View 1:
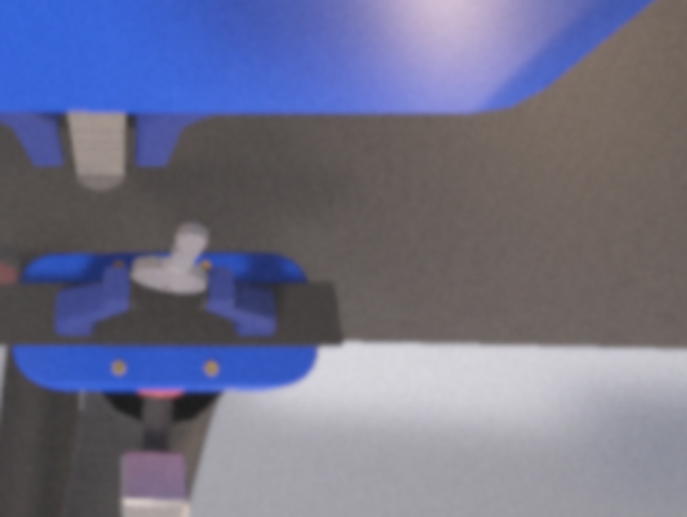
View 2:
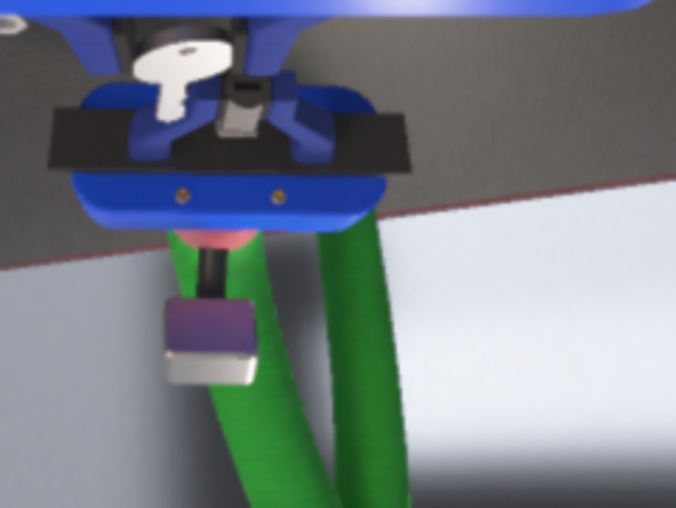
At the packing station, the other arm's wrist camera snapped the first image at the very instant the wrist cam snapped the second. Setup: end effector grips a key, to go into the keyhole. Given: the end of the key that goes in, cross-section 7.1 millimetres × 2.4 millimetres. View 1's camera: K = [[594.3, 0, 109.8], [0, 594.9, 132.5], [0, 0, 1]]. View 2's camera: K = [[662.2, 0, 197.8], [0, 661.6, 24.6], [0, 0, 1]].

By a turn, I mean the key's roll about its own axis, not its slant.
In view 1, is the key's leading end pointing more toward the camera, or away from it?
Toward

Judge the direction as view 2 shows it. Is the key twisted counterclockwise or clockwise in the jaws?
Counterclockwise

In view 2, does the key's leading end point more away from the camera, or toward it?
Away

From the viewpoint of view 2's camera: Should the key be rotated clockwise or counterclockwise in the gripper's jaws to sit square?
Clockwise

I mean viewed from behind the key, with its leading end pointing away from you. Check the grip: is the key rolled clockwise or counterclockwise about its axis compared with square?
Counterclockwise

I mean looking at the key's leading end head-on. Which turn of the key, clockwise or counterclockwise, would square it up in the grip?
Counterclockwise
